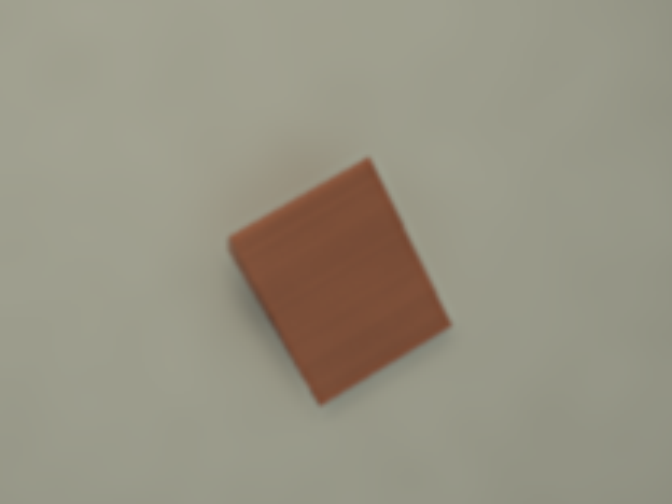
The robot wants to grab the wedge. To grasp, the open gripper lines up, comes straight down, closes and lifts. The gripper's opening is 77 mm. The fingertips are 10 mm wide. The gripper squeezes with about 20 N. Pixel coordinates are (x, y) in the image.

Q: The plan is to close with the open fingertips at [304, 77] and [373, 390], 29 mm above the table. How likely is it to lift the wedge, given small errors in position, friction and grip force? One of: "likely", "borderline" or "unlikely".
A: unlikely
